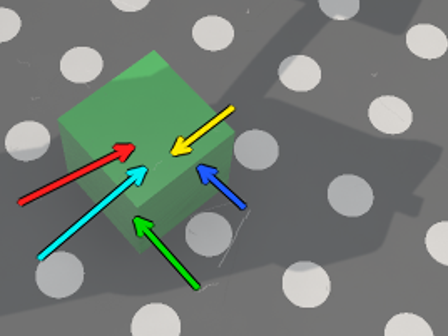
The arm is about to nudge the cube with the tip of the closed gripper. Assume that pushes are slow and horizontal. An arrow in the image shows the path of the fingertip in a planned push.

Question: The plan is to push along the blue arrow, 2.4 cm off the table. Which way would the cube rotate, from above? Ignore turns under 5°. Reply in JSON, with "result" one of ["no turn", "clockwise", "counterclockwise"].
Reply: {"result": "counterclockwise"}
